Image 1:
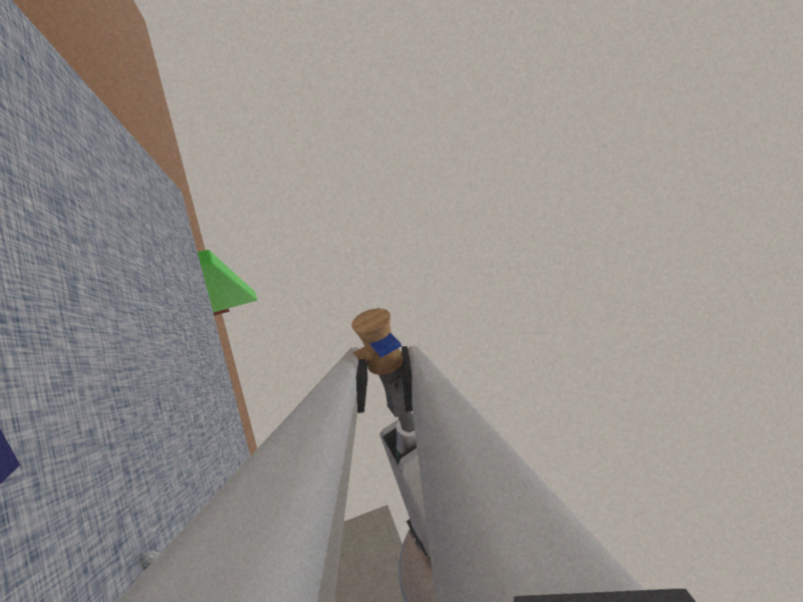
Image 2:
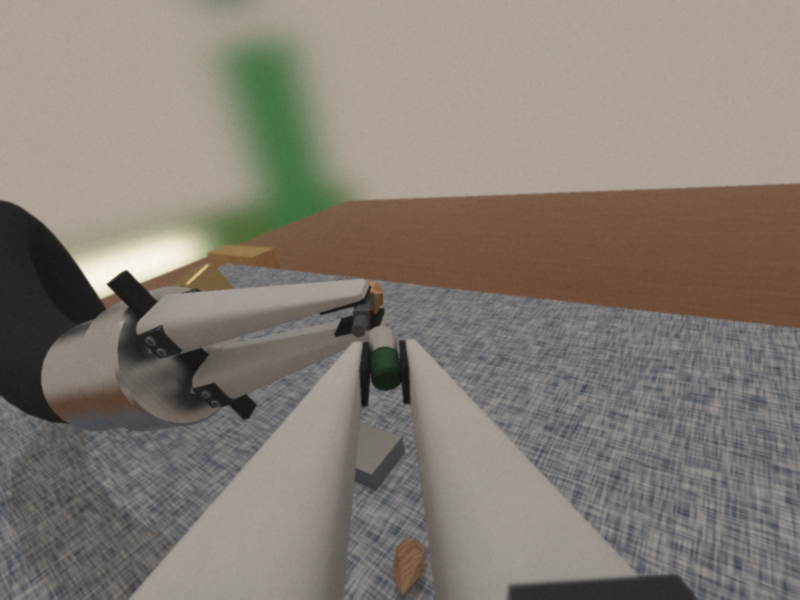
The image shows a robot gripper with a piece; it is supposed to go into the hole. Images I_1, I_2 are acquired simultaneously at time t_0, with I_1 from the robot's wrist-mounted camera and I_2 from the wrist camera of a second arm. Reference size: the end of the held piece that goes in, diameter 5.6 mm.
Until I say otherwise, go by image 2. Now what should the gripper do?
Tilt the piece's tail end 8° left and 14° toward the camera, pivoting on its tip. Move the piece 8.4 mm right and 4.2 mm toward the camera. Then push it straight in.
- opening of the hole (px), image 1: [408, 426]
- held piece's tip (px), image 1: [408, 426]
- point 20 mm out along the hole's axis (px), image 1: [409, 392]
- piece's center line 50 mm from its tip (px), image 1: [371, 322]
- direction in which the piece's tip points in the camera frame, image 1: [0.25, 0.83, 0.51]
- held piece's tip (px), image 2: [358, 331]
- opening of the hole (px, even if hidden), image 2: [380, 337]
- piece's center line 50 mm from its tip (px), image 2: [369, 293]
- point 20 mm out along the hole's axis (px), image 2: [376, 308]
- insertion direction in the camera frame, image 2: [0.13, 0.52, -0.84]
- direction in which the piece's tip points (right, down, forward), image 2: [-0.02, 0.32, -0.95]
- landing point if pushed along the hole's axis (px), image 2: [359, 348]
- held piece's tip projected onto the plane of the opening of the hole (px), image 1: [408, 445]

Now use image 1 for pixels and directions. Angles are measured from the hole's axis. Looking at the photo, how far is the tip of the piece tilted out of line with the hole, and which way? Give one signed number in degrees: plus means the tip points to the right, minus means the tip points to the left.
16°
